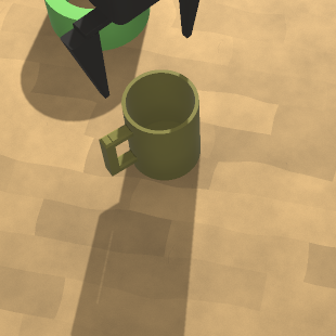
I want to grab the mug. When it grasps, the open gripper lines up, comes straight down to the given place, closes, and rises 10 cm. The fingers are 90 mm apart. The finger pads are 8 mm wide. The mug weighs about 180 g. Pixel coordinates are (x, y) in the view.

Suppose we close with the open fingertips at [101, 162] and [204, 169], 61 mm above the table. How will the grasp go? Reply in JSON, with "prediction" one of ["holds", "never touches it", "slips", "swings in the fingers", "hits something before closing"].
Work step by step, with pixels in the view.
Way in: clear.
Between the pads: nothing. They close 5 mm to the side of it.
Answer: {"prediction": "never touches it"}
